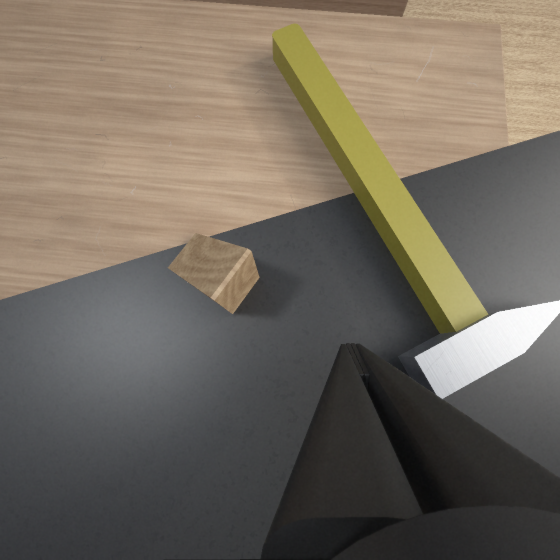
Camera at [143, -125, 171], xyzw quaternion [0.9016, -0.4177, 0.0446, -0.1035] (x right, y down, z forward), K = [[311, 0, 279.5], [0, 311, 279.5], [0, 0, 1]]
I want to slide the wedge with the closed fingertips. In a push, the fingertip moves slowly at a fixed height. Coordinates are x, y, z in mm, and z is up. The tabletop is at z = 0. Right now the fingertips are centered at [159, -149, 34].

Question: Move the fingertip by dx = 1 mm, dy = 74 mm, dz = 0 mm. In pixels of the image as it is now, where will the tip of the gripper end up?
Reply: [223, 251]

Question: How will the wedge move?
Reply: It slides, and turns counterclockwise by about 25° (seen from above).
